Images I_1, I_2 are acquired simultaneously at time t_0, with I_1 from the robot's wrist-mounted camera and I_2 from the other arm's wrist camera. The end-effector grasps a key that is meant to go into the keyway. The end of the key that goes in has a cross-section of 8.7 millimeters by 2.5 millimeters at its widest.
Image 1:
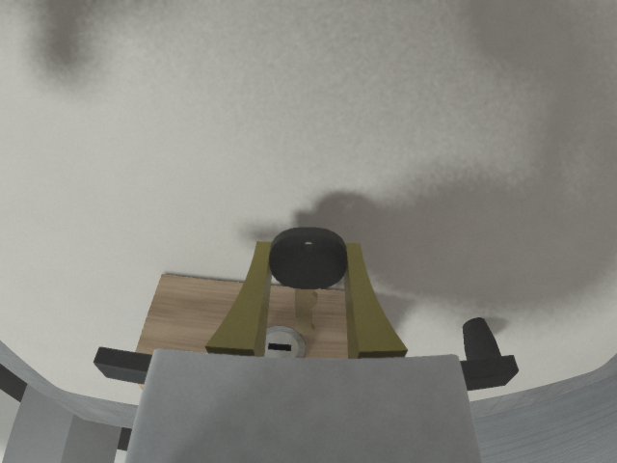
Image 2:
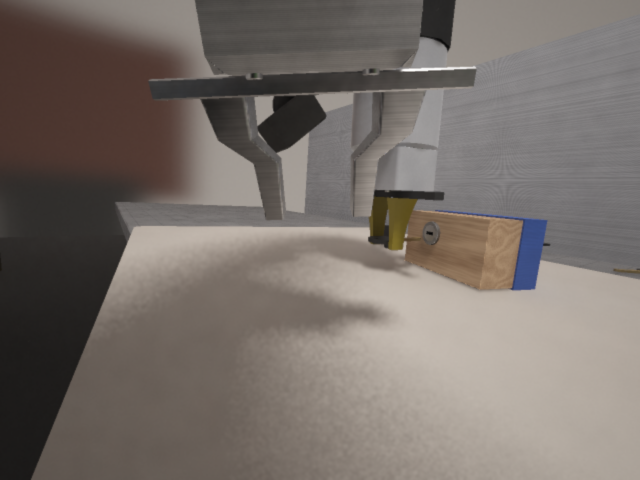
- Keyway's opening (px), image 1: (279, 347)
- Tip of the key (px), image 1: (306, 332)
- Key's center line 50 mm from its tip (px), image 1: (308, 240)
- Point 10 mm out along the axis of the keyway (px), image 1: (280, 334)
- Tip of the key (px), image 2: (419, 238)
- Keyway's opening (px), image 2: (429, 233)
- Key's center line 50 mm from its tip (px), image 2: (374, 240)
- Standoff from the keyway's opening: 1.9 mm
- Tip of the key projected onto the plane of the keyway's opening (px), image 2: (421, 238)
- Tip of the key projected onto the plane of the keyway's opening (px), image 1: (306, 334)
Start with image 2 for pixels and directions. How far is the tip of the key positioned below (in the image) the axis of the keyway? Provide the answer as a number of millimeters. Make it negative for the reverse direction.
+5.2
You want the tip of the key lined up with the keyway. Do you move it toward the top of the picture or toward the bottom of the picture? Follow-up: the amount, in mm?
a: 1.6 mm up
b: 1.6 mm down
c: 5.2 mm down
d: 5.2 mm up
d
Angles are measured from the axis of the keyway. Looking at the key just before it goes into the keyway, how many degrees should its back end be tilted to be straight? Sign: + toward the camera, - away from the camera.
-5°
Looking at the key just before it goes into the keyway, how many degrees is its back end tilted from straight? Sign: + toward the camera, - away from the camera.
+5°
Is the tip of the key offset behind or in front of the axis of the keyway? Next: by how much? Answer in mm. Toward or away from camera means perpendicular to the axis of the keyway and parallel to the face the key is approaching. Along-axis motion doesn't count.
Behind, 11.2 mm
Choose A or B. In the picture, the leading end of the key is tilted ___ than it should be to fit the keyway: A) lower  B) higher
B
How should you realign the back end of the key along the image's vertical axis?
Tilt it up
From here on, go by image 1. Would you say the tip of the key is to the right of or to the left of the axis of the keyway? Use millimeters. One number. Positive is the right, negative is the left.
+9.8
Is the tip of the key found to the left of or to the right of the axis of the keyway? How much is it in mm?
Right, 9.8 mm
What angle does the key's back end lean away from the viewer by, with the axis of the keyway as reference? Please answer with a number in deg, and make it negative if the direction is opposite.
+1
